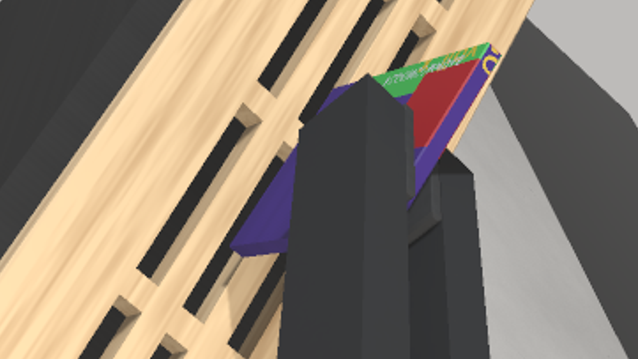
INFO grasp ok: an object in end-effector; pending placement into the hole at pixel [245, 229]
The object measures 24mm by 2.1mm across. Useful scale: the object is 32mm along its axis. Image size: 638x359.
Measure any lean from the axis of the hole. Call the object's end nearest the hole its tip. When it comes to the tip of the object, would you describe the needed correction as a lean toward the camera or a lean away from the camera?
Toward
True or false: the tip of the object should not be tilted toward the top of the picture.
True
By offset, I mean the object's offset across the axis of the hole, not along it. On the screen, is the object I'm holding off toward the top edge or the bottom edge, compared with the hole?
top
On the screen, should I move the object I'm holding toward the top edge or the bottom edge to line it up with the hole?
bottom
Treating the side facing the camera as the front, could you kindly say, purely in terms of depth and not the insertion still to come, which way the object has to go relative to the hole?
Toward the front
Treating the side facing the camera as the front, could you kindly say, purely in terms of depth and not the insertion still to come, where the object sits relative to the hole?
Behind it
